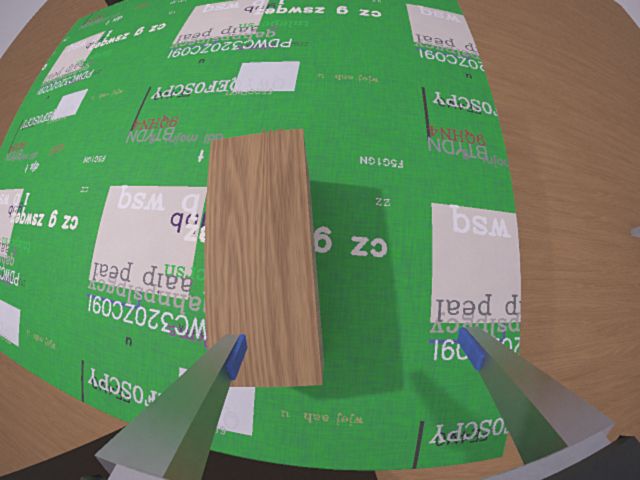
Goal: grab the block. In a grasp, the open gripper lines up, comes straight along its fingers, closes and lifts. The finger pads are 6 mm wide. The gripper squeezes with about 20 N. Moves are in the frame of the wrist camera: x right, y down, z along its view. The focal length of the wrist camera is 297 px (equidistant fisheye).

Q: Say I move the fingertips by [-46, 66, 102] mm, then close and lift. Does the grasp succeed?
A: No.

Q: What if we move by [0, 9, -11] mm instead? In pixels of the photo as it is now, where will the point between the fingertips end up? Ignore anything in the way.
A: [358, 375]

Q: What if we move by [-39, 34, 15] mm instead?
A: [260, 399]
